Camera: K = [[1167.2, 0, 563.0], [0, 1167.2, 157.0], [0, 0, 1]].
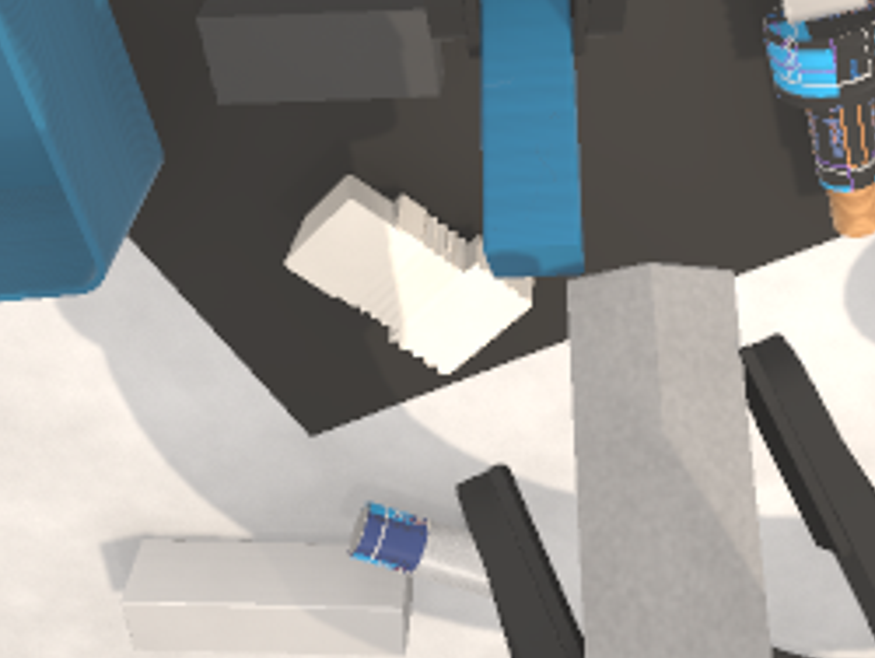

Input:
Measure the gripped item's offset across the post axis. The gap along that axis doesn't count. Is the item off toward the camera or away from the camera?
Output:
away from the camera

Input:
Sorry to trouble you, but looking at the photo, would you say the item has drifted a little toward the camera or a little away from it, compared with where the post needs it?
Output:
away

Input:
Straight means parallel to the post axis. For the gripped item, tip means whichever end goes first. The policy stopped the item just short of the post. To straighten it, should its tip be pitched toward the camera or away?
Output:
Its tip should be pitched away from the camera.

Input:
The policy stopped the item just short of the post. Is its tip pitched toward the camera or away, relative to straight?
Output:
Its tip is pitched toward the camera.

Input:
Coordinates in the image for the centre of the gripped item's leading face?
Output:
x=648, y=285

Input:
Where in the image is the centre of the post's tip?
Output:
x=535, y=262

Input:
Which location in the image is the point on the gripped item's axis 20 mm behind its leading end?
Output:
x=663, y=484

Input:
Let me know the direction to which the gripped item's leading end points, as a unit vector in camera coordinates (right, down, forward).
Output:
[-0.05, -0.94, 0.34]

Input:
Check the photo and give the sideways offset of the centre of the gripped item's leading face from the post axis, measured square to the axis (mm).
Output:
13
